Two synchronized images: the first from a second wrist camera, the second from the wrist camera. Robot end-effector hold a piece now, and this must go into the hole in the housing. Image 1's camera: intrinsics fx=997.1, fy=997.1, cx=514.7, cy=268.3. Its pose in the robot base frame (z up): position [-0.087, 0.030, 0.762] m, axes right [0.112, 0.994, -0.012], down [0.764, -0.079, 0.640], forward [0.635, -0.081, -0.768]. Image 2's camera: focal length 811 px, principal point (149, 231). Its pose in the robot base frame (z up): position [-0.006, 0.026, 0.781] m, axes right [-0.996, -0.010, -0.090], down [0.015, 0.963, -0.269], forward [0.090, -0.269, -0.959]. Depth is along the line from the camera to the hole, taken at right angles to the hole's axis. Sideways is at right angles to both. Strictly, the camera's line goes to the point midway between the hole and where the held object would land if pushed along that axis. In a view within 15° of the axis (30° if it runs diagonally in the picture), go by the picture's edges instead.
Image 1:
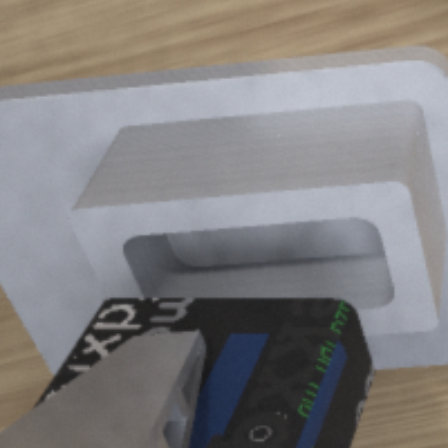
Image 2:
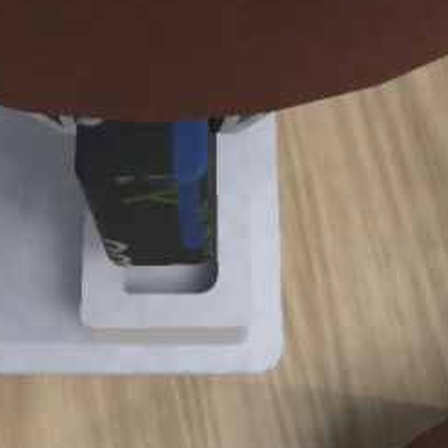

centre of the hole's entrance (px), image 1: (260, 272)
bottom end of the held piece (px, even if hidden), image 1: (240, 337)
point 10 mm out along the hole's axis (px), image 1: (246, 318)
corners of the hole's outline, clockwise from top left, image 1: (115, 237), (375, 215), (398, 306), (156, 325)
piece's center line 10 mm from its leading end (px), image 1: (214, 390)
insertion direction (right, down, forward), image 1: [0.01, -0.64, 0.77]
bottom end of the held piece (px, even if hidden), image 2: (160, 157)
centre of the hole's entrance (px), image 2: (166, 185)
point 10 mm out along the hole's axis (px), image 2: (162, 165)
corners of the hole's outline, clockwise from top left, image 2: (118, 85), (215, 82), (218, 293), (114, 294)
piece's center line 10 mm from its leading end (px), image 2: (154, 125)
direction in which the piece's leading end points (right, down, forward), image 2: [0.09, 0.39, 0.92]
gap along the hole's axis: 13.9 mm
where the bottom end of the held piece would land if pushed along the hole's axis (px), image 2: (166, 185)
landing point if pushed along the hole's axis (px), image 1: (261, 272)

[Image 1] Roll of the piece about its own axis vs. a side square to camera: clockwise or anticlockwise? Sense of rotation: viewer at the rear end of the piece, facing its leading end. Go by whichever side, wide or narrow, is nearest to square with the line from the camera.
anticlockwise

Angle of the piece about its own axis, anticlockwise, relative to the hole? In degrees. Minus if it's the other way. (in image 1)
1

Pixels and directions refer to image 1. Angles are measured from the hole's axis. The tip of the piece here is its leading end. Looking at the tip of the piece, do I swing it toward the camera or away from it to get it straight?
Away

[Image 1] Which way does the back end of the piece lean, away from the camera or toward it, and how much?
Away from the camera, 4 degrees.

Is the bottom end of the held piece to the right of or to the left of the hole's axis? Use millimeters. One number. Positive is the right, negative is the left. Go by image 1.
0.1

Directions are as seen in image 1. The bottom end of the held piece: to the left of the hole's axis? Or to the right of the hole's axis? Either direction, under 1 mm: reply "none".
none

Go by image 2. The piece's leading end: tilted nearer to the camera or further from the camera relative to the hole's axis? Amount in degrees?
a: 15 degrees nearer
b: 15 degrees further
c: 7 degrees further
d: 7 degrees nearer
d

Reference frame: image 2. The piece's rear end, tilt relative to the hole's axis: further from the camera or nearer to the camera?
further
